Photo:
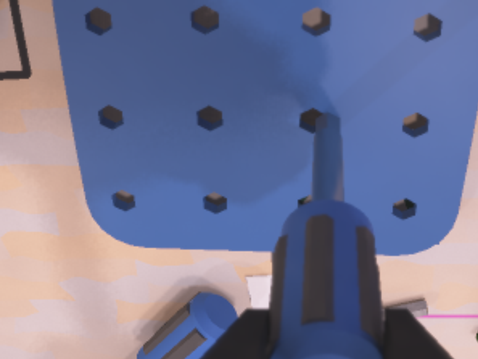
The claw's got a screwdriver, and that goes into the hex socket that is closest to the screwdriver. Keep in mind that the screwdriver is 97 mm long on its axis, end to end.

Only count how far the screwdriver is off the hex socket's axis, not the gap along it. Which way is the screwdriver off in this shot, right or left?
It's off to the right.

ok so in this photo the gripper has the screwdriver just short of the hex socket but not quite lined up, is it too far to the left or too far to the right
too far to the right

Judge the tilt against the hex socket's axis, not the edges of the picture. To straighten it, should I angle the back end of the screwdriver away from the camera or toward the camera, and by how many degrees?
Away from the camera, 2 degrees

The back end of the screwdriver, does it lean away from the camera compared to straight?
No

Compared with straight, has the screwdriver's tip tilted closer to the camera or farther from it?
Farther from the camera.
